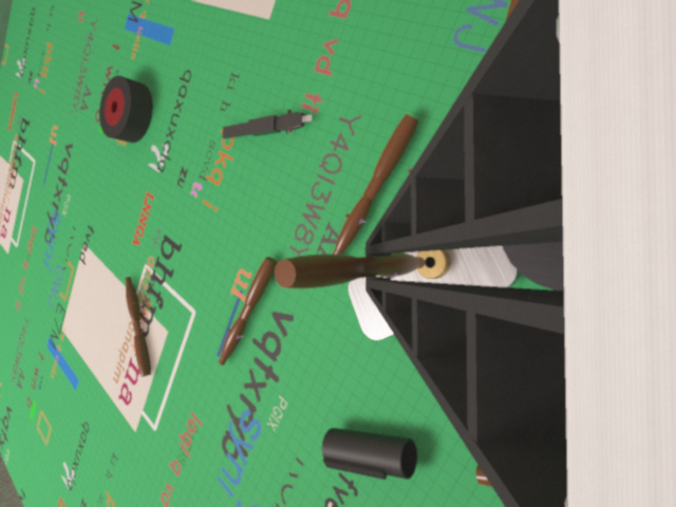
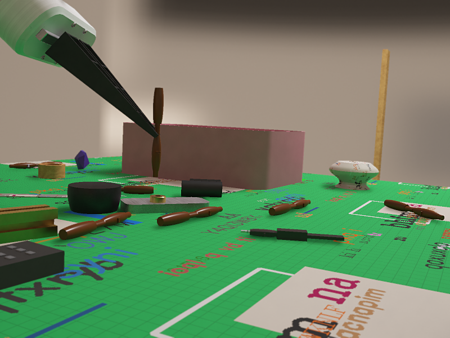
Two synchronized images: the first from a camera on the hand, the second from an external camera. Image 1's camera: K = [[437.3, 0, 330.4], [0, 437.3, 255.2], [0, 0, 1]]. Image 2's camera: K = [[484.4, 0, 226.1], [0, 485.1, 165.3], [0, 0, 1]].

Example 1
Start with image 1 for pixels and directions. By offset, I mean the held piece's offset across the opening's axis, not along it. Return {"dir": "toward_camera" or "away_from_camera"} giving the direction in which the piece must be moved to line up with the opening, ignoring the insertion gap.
{"dir": "away_from_camera"}
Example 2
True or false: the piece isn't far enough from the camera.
True
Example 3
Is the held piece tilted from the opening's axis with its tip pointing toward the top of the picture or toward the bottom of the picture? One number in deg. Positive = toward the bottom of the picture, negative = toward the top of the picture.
-2
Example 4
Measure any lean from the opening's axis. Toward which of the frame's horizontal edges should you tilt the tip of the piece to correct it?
Toward the bottom edge
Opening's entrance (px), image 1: x=430, y=262
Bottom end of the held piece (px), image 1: x=419, y=262
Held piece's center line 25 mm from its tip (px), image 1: x=391, y=264
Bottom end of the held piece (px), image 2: x=155, y=177
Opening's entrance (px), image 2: x=157, y=195
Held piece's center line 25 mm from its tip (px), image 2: x=156, y=150
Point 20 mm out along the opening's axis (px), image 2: x=158, y=175
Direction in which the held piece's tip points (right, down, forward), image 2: [-0.05, 1.00, 0.05]
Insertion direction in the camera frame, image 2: [-0.05, 0.99, 0.09]
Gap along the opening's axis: 18 mm
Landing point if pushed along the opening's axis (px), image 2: x=154, y=195
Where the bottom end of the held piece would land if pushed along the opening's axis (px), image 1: x=436, y=262
